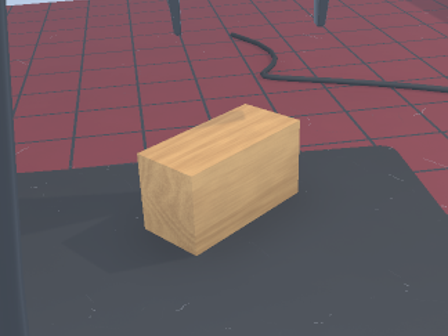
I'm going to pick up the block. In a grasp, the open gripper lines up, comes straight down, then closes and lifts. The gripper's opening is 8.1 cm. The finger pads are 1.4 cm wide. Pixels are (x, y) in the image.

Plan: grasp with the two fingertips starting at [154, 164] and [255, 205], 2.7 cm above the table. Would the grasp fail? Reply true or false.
false
